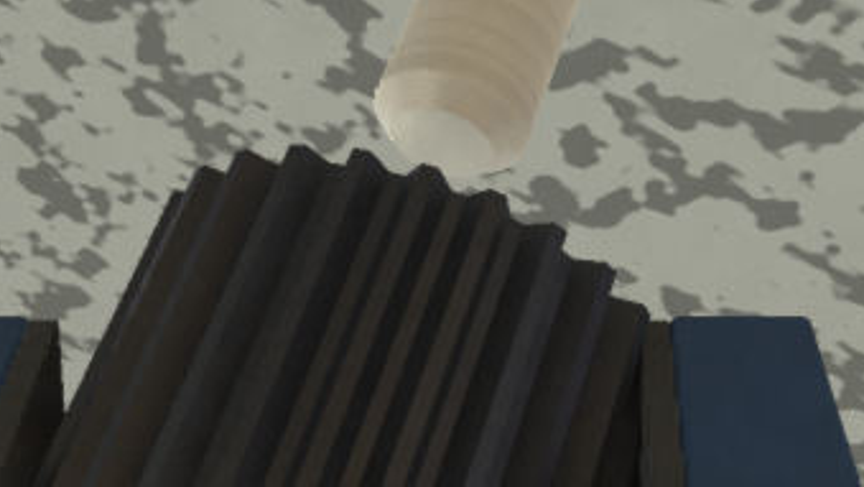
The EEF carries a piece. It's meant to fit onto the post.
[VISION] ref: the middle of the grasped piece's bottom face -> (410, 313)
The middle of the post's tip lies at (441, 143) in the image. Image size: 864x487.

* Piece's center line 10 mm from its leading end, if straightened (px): (351, 468)
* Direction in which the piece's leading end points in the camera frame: [0.28, -0.68, 0.68]
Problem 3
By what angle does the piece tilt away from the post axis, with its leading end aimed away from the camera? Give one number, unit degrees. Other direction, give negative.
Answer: 0.0
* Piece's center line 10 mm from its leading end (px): (351, 468)
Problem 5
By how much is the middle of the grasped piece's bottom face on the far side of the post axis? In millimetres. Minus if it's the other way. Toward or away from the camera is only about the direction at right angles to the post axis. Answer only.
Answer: -0.6
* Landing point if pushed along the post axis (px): (472, 149)
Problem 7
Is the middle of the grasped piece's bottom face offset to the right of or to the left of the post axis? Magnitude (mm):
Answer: Right, 1.9 mm
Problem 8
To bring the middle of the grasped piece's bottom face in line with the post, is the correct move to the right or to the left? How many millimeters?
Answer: Left, 1.9 mm
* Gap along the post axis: 11.8 mm
